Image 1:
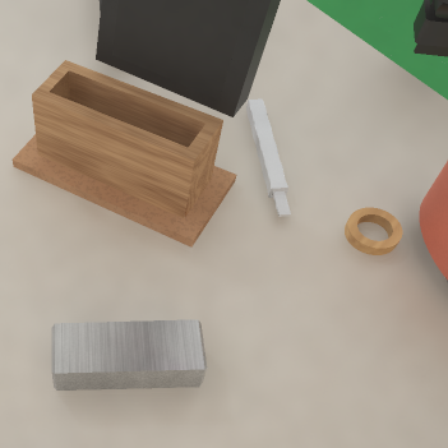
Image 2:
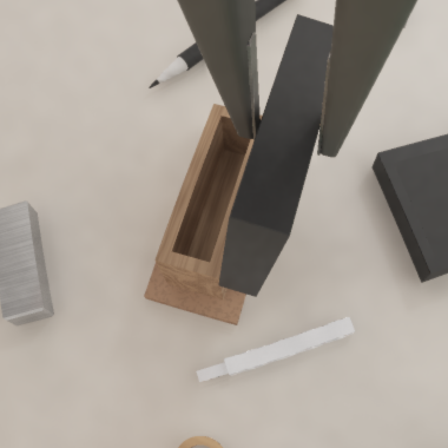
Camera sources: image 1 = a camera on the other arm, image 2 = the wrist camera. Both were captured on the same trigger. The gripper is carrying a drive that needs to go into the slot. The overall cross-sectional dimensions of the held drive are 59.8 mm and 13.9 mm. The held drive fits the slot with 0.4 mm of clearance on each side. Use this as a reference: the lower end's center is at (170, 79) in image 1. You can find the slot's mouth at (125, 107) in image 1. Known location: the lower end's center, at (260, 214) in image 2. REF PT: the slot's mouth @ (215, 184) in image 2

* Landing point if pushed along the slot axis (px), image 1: (169, 84)
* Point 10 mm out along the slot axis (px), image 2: (213, 172)
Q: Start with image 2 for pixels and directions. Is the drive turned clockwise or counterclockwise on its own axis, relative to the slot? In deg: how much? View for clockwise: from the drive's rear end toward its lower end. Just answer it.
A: 0°
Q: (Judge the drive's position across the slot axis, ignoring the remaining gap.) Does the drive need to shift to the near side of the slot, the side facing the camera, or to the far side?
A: far
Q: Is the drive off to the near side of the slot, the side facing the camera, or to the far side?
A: near
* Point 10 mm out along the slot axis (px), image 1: (126, 85)
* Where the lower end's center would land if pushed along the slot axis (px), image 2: (260, 217)
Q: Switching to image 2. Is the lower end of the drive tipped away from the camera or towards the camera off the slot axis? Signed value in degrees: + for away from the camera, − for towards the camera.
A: 5
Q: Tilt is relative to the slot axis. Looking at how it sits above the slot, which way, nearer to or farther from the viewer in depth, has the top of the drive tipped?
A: Toward the viewer
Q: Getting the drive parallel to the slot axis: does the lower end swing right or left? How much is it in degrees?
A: Right, 5°
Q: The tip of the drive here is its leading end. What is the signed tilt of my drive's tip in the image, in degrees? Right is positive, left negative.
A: -5°
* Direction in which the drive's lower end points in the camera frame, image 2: [-0.16, 0.34, 0.93]
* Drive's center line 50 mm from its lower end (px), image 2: (278, 159)
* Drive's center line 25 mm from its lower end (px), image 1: (183, 18)
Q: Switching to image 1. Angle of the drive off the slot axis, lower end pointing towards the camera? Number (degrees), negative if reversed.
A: 4
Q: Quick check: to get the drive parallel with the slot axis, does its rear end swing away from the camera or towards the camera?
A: Towards
